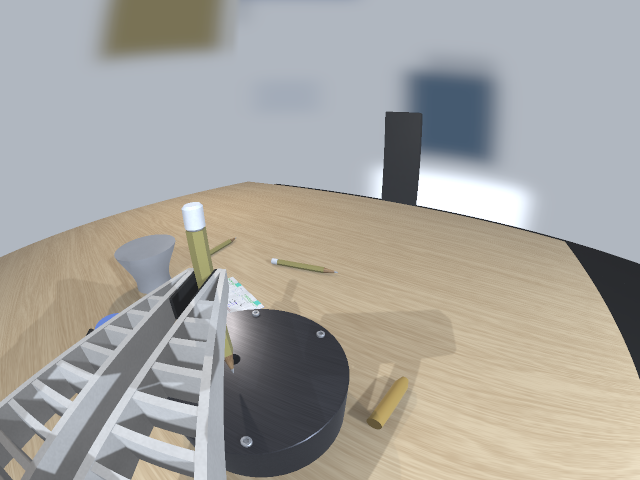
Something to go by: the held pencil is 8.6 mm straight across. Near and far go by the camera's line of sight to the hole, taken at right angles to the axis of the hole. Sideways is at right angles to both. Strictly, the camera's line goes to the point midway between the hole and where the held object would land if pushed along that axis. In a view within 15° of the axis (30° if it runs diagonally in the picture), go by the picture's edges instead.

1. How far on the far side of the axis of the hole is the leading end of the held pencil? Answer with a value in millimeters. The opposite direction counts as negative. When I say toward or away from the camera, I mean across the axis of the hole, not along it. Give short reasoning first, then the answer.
Bottom at (233, 372), hole at (233, 359)
Gap along the axis ≈ 8.0 mm
Pushed straight in, it lands at (236, 380)
Its miss has a component of 21.2 px toward the camera
Scale that way ≈ 1.15 px/mm
Offset = 21.2 / 1.15 = 18.4 mm
Answer: -18.4
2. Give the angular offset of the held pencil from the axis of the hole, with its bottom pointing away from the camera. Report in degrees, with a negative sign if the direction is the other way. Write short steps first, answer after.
If it were straight, the held pencil would be seen about 41° from end-on
It's seen about 38° from end-on
Its top leans 41 - 38 = 3° toward the camera, so its bottom points away from the camera
Answer: 3
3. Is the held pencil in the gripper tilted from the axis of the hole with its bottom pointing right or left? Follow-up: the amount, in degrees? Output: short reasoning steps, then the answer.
Bottom at (233, 372)
50 mm back along its center line: (213, 309)
If it were straight, that would be at (214, 306)
The difference has a component of 1.4 px left
At about 2.04 px/mm, that's 1.4 / 2.04 = 0.7 mm
Its top leans asin(0.7 / 50) = 1° that way, so its bottom points right
Answer: right, 1 degree
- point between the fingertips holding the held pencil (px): (208, 277)
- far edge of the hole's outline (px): (231, 354)
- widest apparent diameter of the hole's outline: 15 px
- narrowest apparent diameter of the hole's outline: 11 px
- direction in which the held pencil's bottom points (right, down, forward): [-0.02, 0.91, 0.42]
